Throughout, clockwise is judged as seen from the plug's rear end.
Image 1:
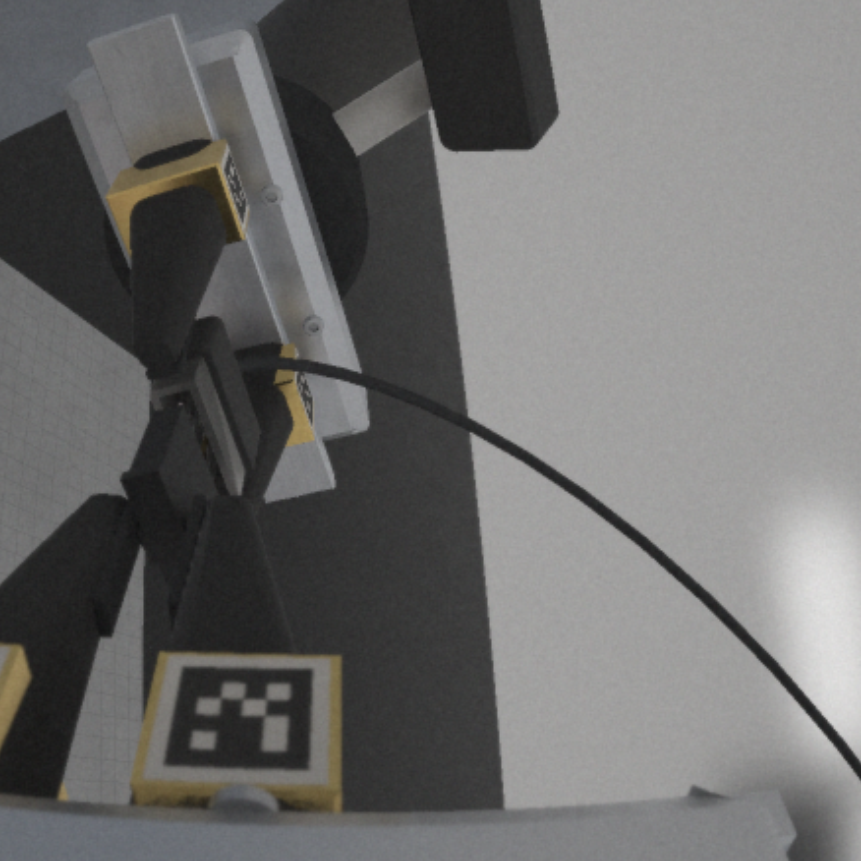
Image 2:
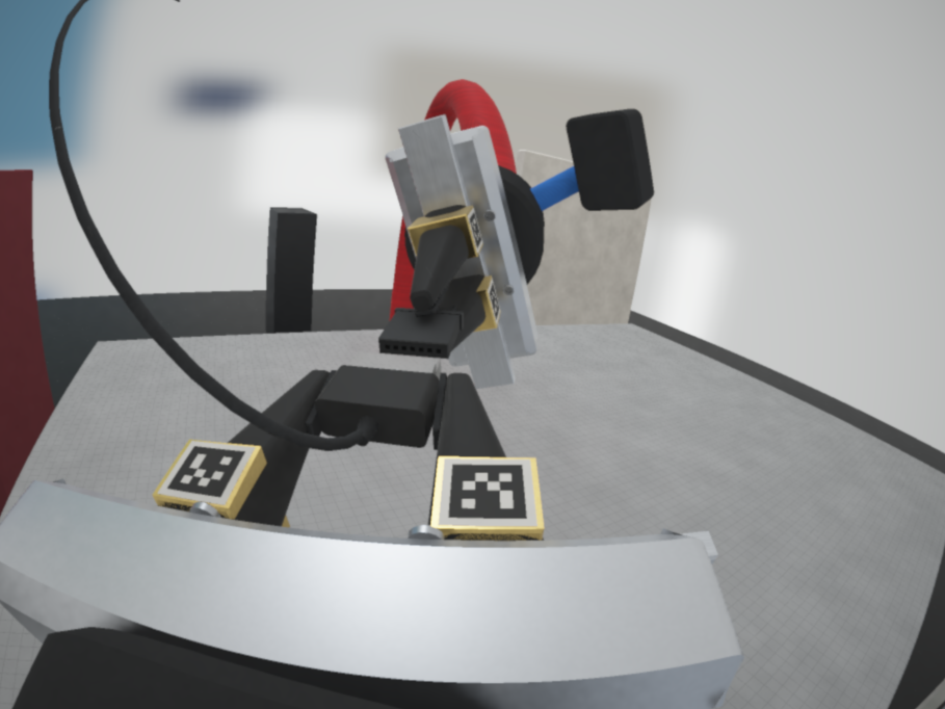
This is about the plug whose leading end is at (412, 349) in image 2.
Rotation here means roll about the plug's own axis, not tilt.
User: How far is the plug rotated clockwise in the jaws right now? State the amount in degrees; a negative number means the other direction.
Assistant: -15
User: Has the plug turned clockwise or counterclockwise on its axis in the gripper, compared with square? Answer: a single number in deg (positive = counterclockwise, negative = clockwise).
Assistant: +15
